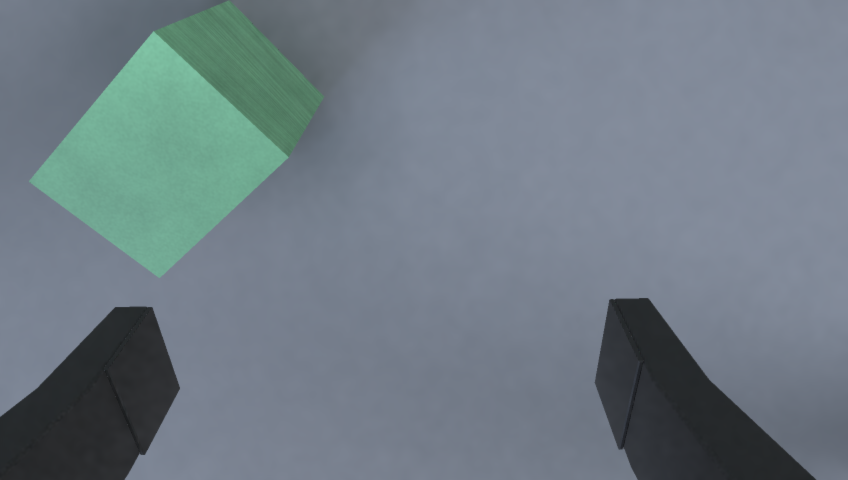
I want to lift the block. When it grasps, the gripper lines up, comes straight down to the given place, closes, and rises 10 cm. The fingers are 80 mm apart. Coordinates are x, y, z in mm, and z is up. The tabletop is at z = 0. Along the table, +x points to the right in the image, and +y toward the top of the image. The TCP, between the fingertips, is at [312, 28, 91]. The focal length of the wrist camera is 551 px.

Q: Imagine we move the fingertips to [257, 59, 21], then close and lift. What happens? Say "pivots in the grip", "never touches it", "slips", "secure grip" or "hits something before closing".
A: slips
